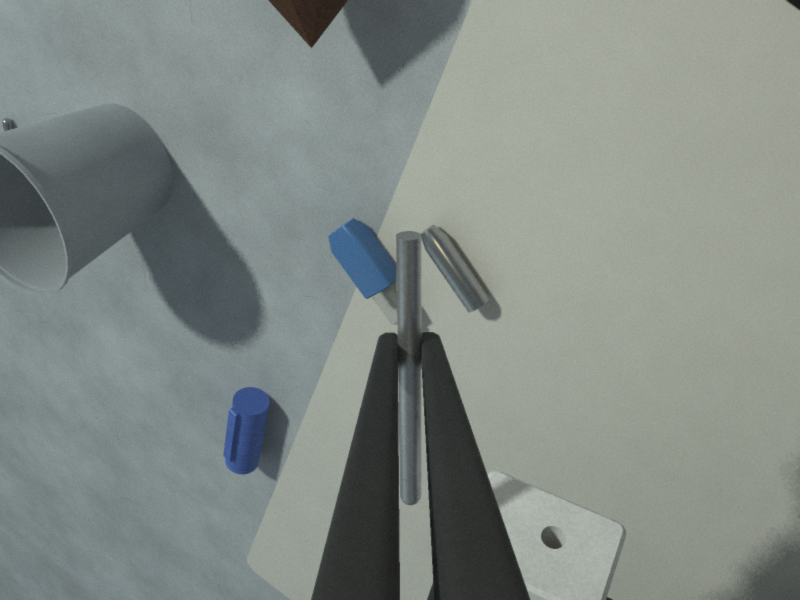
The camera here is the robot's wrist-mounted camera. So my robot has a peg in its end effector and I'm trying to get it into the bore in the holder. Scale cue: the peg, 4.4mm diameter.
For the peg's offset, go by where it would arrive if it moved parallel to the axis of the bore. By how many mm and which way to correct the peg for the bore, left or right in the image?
31 mm right
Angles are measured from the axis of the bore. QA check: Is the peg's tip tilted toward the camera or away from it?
The tip is tilted 19° toward the camera.
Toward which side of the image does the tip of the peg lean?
Right
